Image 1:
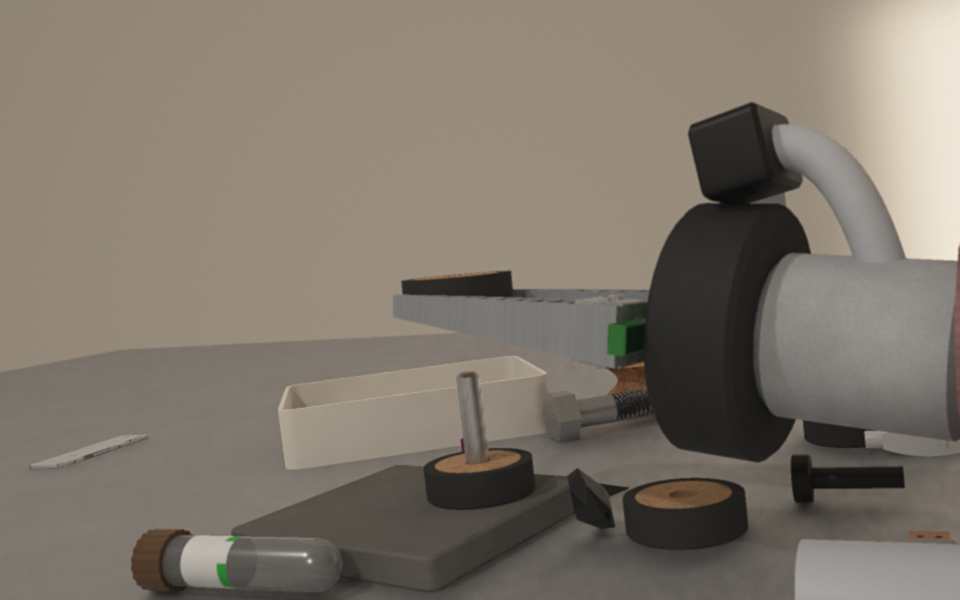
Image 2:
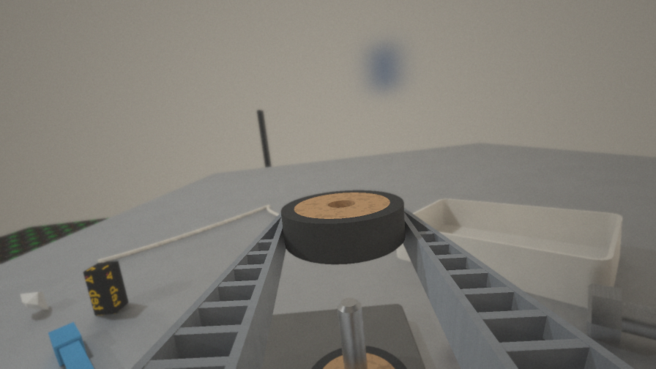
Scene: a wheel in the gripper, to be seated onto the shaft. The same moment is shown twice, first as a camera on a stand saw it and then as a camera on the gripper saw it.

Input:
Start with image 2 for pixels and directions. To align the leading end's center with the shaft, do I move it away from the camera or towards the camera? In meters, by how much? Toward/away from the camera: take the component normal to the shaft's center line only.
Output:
Towards, 0.001 m

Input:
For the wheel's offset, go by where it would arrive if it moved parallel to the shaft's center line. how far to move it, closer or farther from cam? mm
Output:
closer, 1 mm
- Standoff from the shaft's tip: 0.025 m
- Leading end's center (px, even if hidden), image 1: (459, 309)
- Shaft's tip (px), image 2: (348, 302)
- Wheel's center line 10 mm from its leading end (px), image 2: (342, 212)

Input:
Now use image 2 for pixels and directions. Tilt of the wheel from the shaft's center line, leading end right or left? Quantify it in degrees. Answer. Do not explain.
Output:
Left, 1°
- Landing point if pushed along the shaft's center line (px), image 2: (351, 300)
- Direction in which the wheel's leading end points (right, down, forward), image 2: [0.09, 0.98, 0.19]
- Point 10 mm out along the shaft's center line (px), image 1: (464, 347)
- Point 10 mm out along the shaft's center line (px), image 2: (346, 277)
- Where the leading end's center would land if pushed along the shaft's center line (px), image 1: (466, 371)
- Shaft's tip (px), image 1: (467, 372)
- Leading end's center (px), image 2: (344, 238)
